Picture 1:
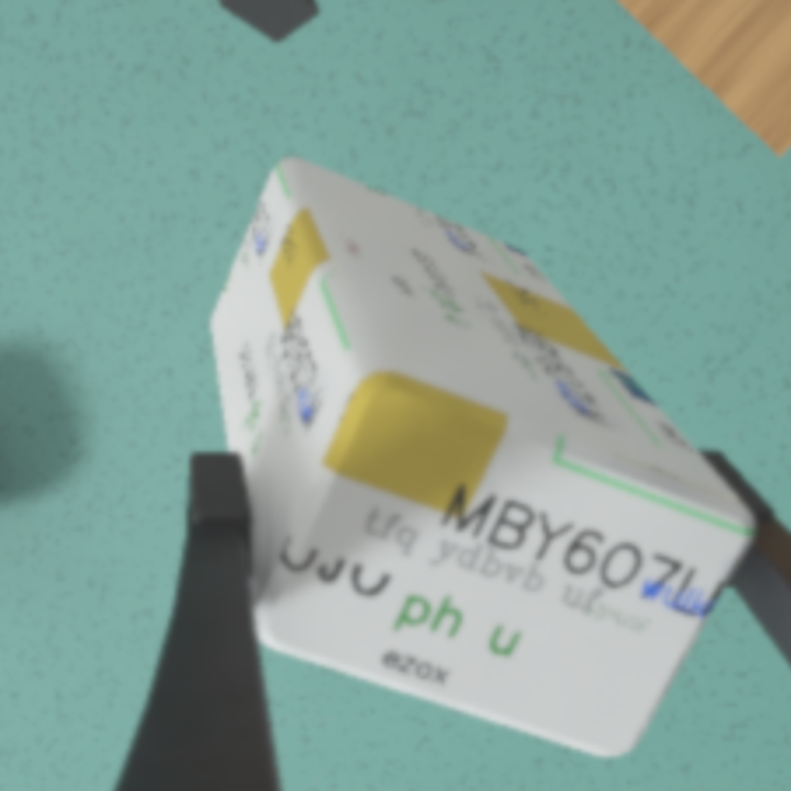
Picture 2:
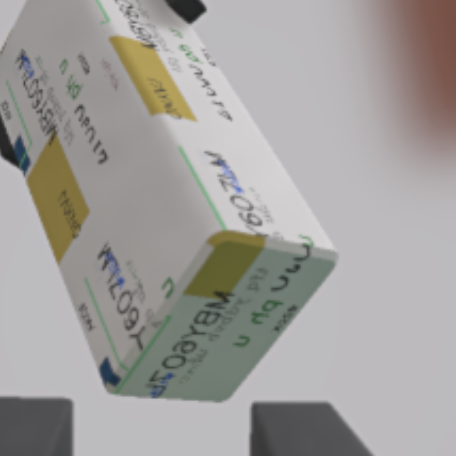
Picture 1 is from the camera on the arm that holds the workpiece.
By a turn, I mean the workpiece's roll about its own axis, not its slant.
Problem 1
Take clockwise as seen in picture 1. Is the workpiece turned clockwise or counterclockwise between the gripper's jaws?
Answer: Clockwise
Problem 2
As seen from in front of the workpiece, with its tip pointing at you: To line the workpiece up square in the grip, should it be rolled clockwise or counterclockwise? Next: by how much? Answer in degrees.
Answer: Clockwise, 21°
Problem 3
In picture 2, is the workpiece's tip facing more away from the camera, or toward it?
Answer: Toward
